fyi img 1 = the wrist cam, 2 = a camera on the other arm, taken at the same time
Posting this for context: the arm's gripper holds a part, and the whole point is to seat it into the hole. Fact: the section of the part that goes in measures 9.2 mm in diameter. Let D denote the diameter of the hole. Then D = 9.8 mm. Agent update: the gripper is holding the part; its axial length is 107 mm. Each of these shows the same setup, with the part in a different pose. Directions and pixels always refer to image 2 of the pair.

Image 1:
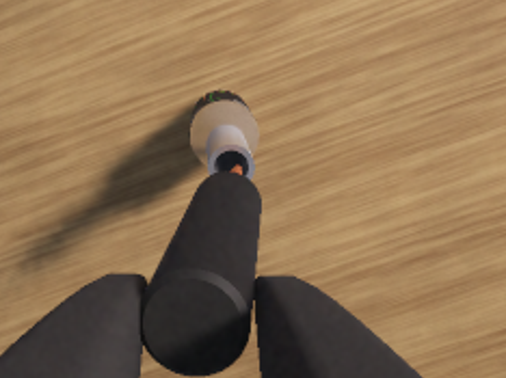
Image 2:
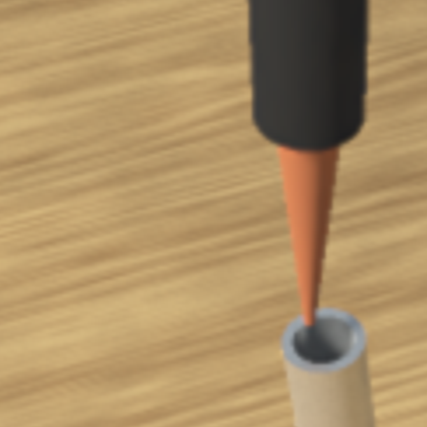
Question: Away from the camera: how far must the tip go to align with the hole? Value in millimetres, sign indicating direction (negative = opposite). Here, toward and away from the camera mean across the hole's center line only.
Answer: 0
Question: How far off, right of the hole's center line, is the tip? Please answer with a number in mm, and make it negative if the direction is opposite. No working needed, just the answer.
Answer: -2
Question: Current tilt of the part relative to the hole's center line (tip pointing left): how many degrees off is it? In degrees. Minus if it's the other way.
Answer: +6
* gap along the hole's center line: 5 mm

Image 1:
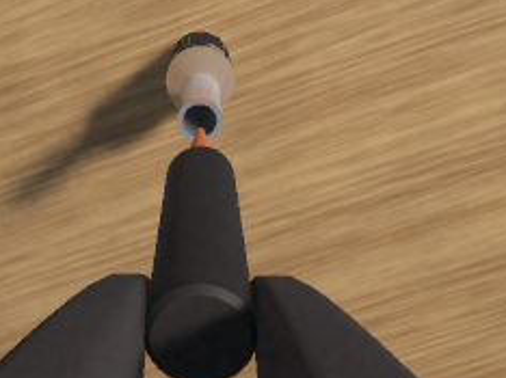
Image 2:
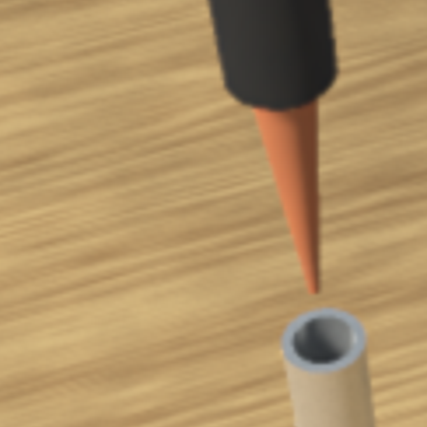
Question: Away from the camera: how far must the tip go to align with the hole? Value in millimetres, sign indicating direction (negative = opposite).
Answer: 0
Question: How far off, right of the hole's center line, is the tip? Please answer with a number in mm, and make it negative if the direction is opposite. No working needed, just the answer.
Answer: 0
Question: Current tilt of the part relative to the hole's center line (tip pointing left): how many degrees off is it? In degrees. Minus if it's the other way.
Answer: 0
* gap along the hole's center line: 12 mm

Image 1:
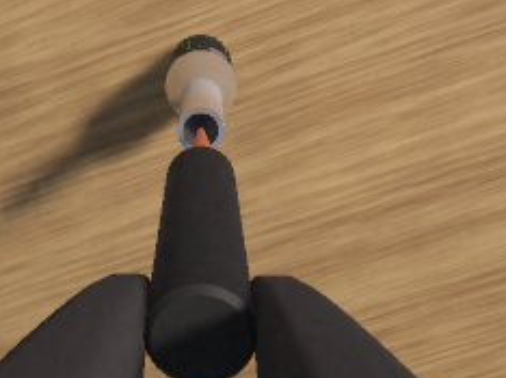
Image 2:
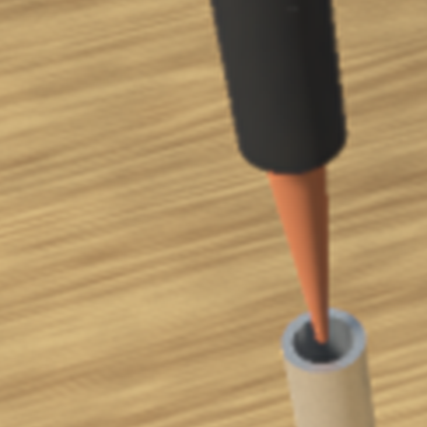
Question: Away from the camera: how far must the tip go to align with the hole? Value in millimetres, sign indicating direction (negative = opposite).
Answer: 0
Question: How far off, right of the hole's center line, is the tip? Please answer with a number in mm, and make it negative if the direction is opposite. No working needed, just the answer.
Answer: 0
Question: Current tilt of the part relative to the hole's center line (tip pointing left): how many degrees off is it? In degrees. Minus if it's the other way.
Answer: 0
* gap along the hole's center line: 1 mm

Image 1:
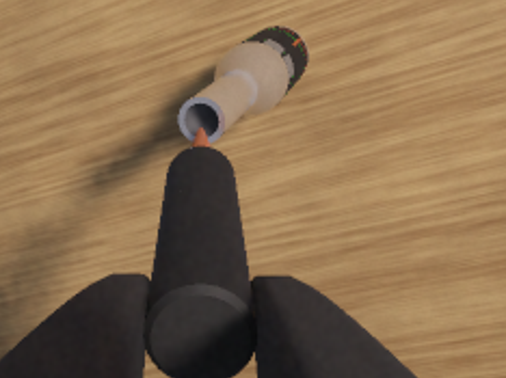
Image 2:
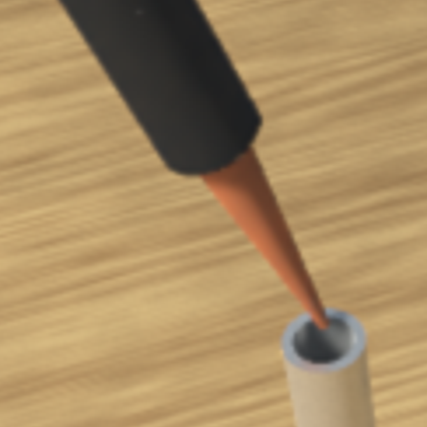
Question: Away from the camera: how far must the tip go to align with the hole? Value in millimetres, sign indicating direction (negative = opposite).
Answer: -3
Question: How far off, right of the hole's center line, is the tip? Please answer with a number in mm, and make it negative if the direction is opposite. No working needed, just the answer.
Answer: +1
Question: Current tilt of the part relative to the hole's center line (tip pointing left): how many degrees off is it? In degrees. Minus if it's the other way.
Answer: -16
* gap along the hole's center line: 0 mm
